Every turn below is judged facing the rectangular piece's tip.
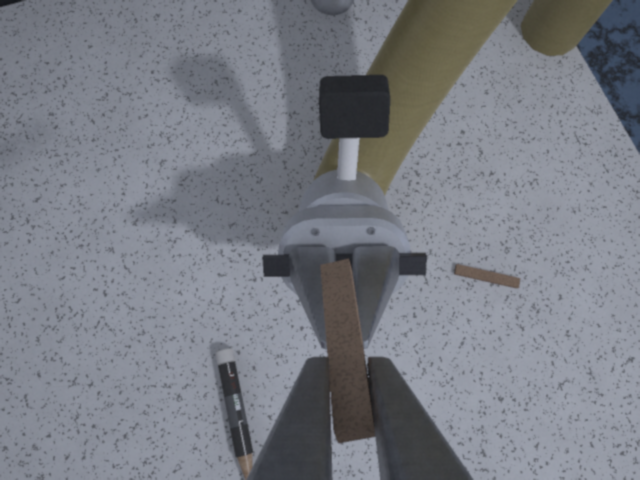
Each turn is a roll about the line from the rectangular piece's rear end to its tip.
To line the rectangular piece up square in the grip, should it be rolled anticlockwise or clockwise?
anticlockwise
